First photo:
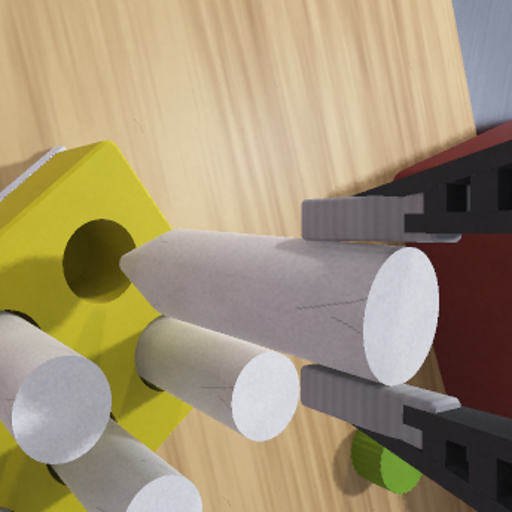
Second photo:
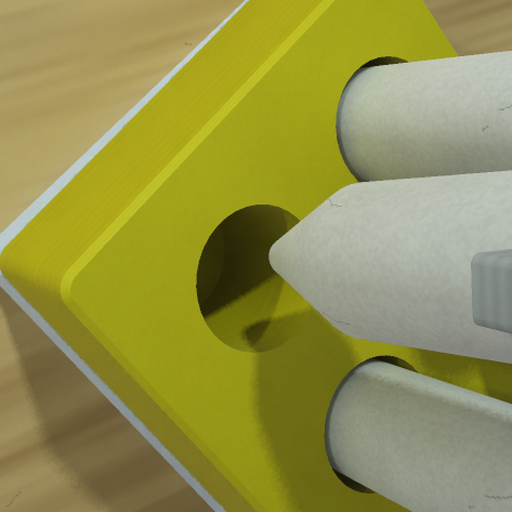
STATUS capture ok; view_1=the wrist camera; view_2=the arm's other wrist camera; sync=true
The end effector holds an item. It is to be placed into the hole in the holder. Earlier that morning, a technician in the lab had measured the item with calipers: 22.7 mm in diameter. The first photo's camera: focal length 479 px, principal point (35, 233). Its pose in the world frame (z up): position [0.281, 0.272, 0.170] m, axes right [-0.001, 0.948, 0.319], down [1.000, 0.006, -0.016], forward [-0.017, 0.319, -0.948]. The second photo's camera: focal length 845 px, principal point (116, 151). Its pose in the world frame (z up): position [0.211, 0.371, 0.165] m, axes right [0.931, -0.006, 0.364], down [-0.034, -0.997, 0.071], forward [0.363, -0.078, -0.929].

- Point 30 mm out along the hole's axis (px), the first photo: (162, 274)
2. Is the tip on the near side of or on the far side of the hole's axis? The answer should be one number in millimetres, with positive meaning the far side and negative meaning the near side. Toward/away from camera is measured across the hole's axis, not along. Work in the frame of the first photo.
5
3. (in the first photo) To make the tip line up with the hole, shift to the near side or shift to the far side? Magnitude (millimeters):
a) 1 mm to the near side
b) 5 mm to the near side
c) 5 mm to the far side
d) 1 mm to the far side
b
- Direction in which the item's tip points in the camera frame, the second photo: [-0.43, 0.09, 0.90]
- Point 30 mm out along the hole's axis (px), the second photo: (382, 309)
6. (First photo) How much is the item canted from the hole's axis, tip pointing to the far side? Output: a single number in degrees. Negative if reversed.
-6
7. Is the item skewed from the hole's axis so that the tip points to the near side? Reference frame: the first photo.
Yes
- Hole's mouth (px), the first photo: (101, 261)
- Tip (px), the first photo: (127, 263)
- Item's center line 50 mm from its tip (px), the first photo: (284, 293)
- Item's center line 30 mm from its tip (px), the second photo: (418, 262)
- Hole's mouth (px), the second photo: (260, 278)
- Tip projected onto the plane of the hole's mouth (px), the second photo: (258, 251)
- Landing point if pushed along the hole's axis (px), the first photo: (114, 260)
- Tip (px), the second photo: (282, 256)
